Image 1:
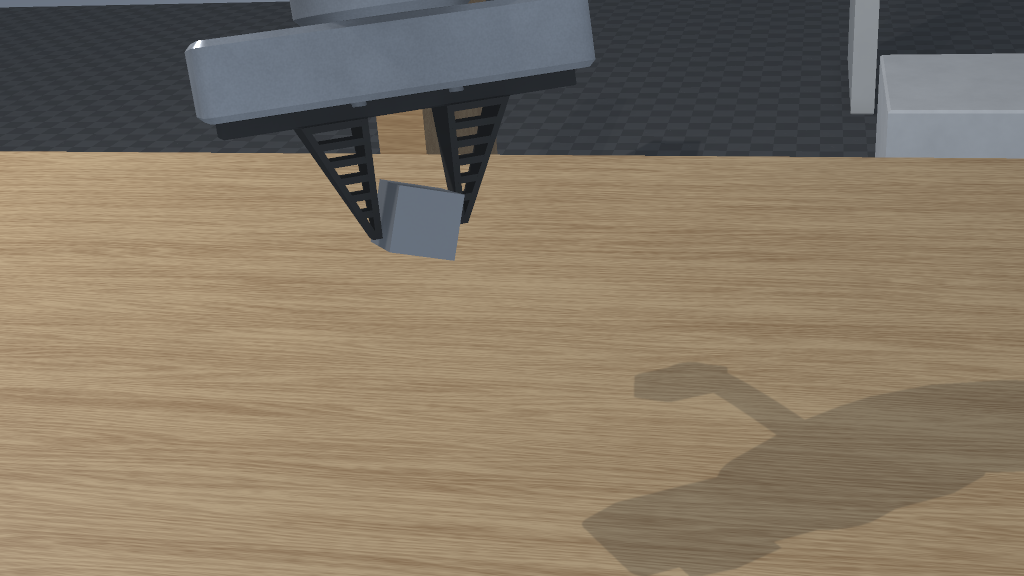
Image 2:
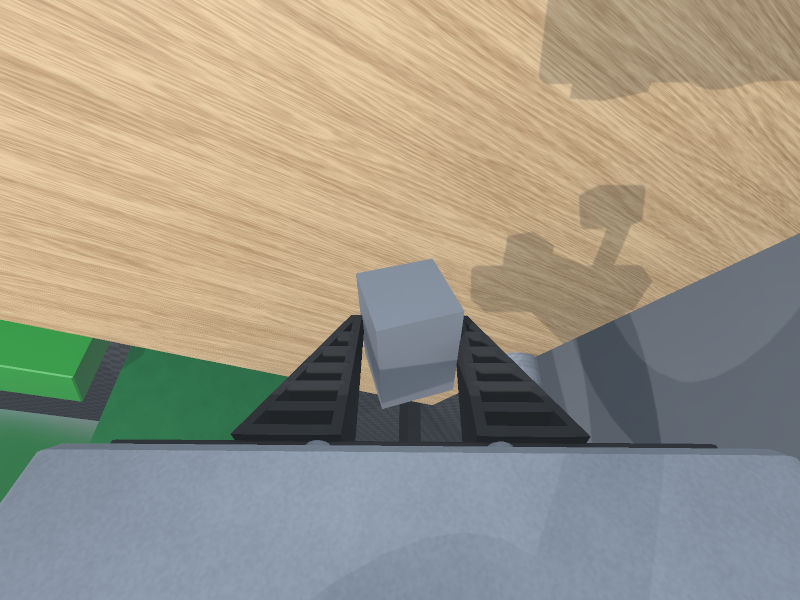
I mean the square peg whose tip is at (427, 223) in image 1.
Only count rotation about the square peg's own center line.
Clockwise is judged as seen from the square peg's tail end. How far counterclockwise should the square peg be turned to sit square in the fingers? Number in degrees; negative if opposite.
-17.8
